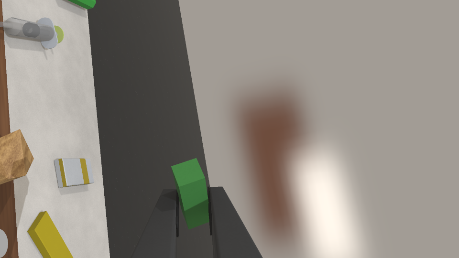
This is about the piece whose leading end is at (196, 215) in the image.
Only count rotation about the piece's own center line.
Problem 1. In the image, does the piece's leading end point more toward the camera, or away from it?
Away

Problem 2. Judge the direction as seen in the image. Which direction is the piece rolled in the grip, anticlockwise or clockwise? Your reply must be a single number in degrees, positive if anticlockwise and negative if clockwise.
+17
